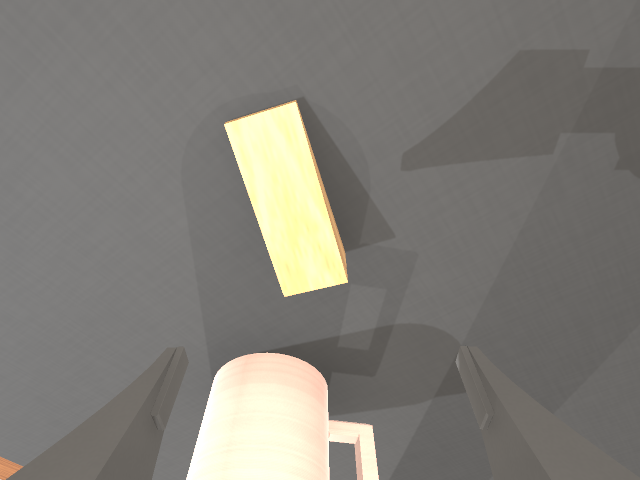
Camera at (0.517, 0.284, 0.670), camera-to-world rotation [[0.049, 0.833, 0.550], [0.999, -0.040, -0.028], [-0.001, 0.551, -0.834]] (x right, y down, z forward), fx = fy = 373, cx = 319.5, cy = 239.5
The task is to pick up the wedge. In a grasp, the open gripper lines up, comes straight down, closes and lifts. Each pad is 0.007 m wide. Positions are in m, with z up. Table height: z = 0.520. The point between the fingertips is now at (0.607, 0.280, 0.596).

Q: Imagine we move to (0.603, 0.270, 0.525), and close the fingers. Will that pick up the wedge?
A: Yes.
